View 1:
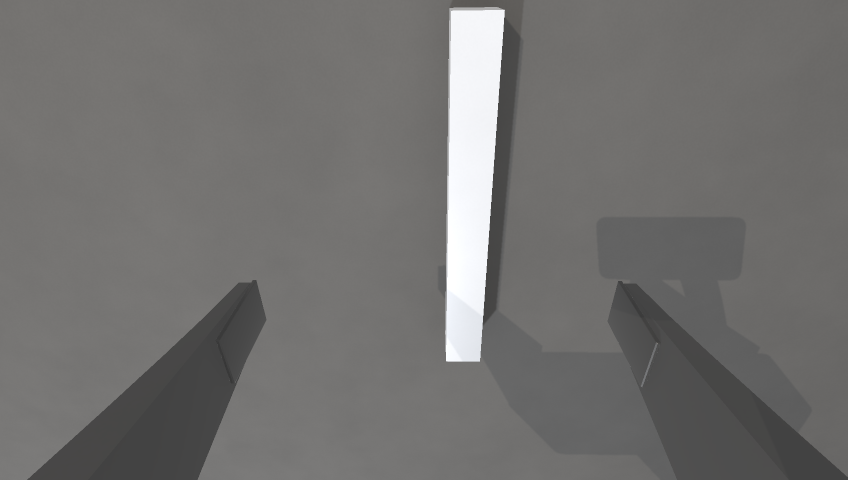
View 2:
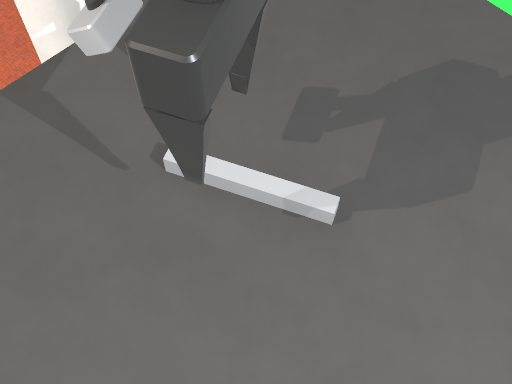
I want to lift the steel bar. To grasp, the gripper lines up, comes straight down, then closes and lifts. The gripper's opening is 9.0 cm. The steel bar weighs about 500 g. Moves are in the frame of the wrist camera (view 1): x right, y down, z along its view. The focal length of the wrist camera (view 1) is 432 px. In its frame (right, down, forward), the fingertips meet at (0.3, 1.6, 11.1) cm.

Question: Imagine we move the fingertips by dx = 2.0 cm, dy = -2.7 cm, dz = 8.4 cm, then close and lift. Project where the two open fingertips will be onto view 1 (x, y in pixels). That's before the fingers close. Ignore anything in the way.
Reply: (376, 214) and (576, 214)

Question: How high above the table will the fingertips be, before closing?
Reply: 1.3 cm

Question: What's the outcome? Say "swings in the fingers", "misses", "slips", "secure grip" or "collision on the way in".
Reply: secure grip
